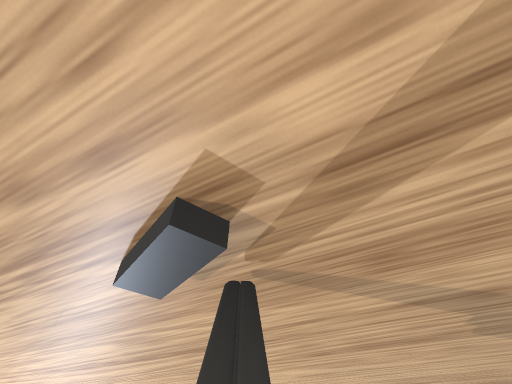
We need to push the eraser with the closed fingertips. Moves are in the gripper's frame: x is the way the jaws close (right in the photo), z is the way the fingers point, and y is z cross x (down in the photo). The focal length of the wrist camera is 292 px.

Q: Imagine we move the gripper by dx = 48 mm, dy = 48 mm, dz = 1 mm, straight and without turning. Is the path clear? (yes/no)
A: yes

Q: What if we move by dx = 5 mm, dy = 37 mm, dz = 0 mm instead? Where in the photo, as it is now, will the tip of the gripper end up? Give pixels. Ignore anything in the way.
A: (254, 317)
